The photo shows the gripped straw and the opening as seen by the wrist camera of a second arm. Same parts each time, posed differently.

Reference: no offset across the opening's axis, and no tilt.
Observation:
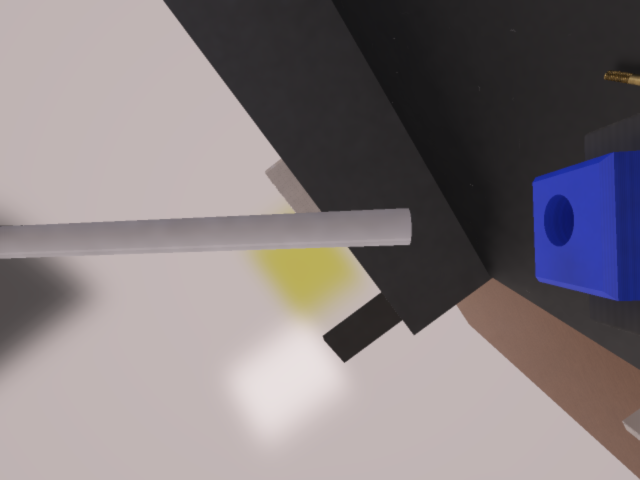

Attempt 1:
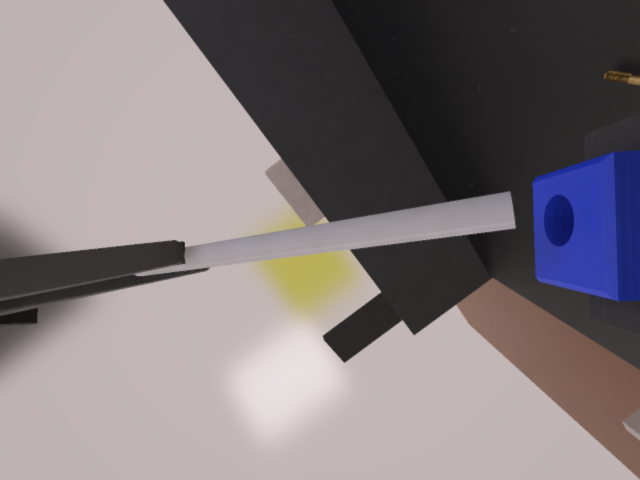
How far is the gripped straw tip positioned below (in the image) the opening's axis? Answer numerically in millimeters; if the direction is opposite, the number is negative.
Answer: -2.7
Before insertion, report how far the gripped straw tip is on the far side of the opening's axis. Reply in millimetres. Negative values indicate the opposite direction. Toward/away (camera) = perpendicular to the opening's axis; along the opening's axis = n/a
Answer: 0.7
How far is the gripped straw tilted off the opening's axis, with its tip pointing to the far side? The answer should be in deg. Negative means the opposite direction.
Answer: -22
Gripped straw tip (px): (512, 209)
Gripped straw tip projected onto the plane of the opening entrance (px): (555, 208)
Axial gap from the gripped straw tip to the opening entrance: 9.0 mm

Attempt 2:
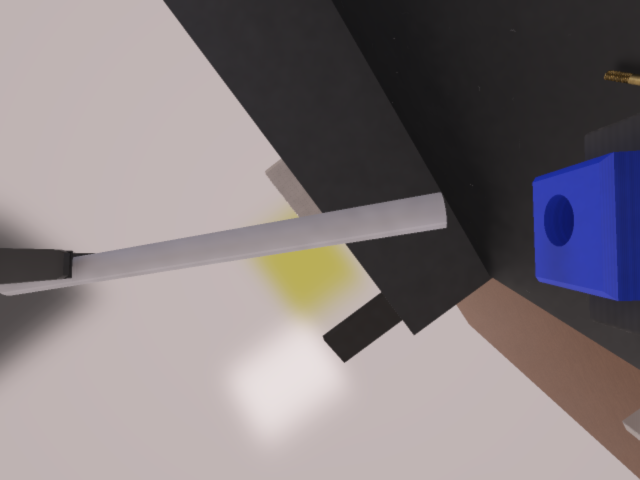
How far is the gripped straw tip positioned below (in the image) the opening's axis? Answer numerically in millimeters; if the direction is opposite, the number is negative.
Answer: -3.4
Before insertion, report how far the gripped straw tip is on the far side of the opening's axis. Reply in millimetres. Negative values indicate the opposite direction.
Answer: 2.3
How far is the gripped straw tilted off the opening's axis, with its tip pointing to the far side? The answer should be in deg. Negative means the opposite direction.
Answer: -6
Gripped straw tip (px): (442, 210)
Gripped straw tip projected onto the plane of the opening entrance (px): (551, 205)
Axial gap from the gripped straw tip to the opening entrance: 23.5 mm

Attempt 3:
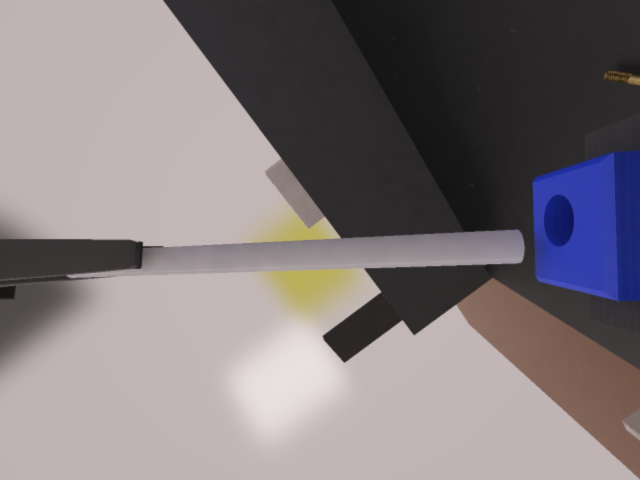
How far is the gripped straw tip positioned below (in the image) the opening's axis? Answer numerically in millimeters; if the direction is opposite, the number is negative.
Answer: 5.6
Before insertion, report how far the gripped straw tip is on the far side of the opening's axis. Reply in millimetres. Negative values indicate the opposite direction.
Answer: 9.7
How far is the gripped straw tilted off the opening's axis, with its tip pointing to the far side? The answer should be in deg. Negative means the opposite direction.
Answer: -5
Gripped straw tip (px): (517, 246)
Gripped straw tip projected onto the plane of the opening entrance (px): (535, 245)
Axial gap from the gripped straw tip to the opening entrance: 4.2 mm

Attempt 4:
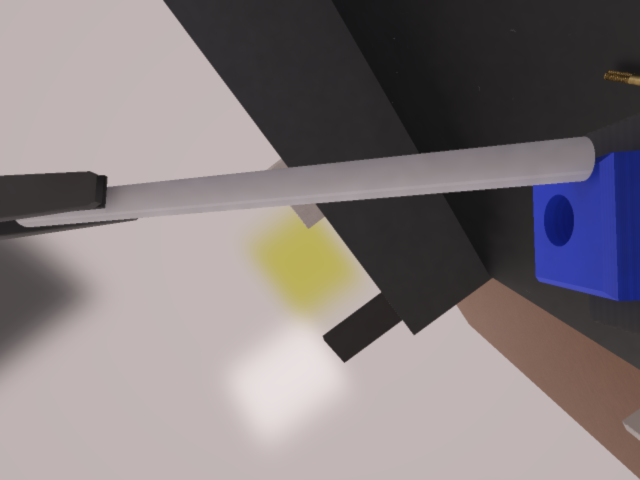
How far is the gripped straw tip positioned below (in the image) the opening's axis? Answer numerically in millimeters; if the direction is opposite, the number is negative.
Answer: -12.1
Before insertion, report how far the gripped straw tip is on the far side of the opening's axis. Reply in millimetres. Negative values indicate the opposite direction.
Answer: -8.5
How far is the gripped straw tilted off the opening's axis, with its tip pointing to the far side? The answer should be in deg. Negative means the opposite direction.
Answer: -5
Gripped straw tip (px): (582, 159)
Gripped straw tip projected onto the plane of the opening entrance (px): (585, 158)
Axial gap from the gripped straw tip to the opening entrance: 0.6 mm

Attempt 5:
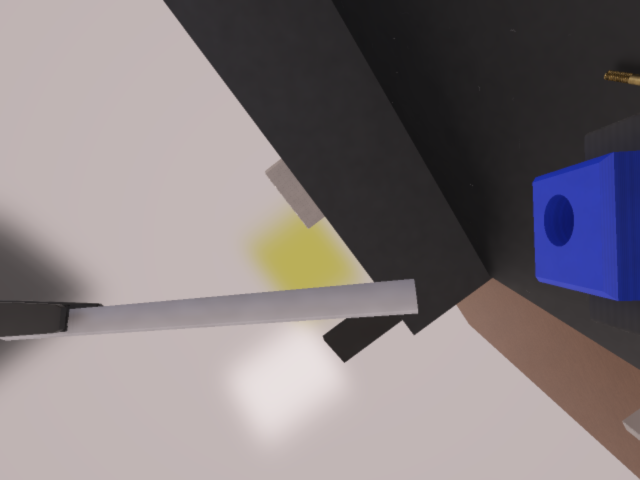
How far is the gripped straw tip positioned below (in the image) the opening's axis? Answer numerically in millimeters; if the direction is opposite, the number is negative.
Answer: 16.2
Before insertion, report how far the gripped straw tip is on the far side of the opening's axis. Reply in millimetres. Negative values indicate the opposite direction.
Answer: 6.9
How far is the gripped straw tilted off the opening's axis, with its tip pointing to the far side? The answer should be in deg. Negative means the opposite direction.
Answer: -8
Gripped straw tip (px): (415, 295)
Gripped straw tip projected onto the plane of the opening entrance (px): (546, 293)
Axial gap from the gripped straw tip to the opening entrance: 29.6 mm
